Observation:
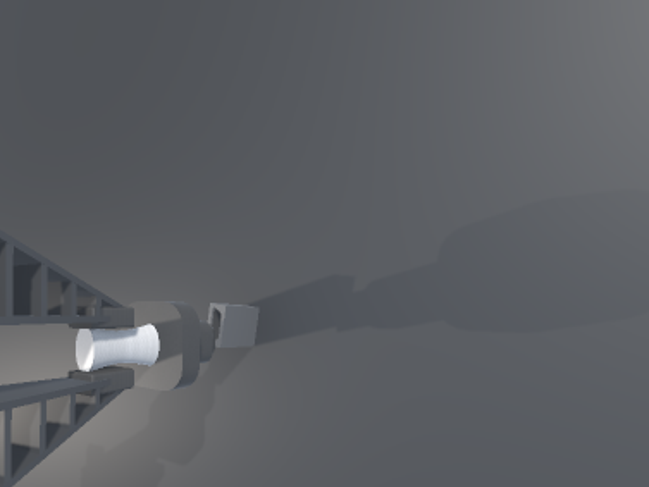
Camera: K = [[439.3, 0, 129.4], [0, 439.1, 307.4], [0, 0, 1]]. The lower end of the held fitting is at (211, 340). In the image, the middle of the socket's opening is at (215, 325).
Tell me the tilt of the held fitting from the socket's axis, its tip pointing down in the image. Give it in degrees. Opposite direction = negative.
-1.4
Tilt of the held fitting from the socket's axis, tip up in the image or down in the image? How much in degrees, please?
1.4° up
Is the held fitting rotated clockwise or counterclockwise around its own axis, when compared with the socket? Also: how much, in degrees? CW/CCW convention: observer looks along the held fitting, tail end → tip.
7.6° counterclockwise
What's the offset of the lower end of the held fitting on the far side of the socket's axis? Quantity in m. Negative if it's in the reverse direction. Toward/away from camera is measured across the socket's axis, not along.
0.0014
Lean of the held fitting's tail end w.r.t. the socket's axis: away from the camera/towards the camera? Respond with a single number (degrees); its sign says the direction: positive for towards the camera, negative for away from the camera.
0.2
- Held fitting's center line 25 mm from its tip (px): (175, 342)
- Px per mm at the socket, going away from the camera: 1.8
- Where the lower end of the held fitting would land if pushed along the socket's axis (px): (212, 340)
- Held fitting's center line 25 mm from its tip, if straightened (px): (175, 341)
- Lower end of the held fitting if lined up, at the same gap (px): (213, 325)
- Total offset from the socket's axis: 0.0070 m
